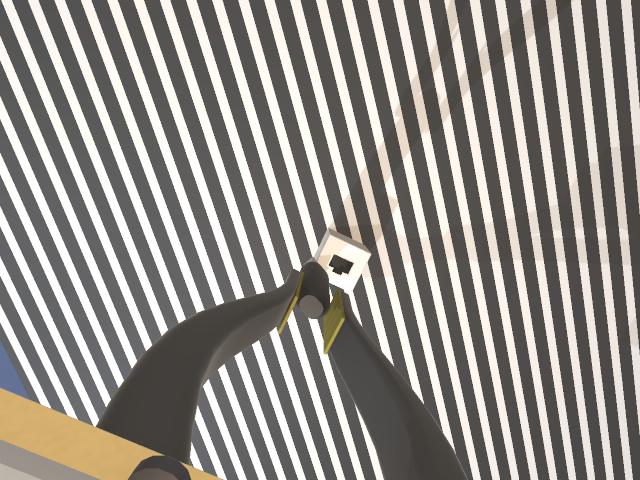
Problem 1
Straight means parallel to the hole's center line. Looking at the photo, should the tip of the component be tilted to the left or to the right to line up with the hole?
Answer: To the left.
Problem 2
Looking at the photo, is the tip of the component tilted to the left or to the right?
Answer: To the right.
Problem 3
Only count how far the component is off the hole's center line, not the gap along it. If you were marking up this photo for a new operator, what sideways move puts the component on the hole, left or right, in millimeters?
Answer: Right, 14.5 mm
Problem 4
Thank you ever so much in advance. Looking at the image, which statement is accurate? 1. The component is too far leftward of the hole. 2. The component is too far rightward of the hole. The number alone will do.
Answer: 1
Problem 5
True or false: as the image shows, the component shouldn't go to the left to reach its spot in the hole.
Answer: True
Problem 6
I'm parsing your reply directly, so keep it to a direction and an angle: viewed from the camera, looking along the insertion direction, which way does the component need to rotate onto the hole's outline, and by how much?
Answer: counterclockwise 24°
